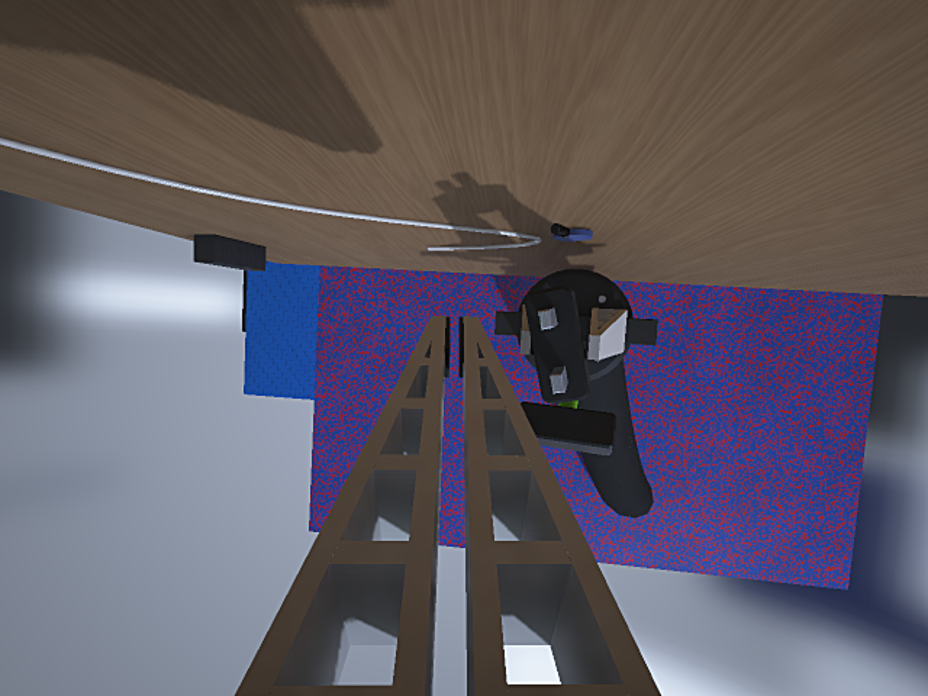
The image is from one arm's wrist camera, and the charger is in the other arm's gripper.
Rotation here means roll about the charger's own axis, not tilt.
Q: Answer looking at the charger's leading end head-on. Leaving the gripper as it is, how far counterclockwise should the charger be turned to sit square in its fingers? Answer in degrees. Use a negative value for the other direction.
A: -14
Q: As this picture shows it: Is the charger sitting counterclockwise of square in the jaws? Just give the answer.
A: yes
